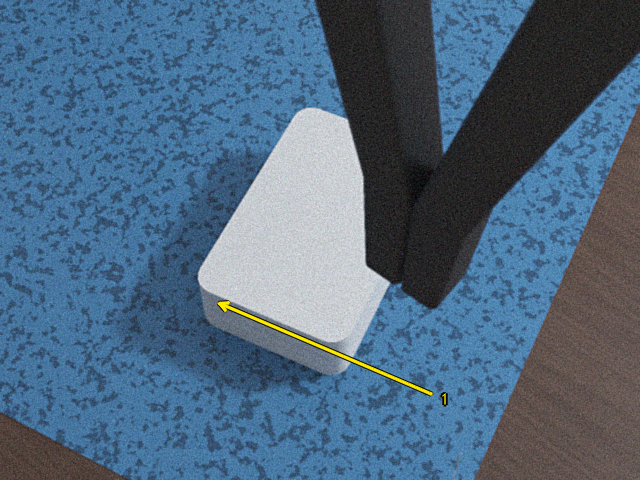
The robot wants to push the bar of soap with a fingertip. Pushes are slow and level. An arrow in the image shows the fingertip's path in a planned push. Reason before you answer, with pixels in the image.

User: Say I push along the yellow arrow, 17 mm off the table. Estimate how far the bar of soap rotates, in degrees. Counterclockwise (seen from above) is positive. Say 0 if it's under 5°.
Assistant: Center of mass: [320, 235]
Path: [431, 393] to [219, 303]
Looking along the push, its line passes 39 mm left of the center of mass.
Pushing on the left turns it clockwise.
Answer: -43
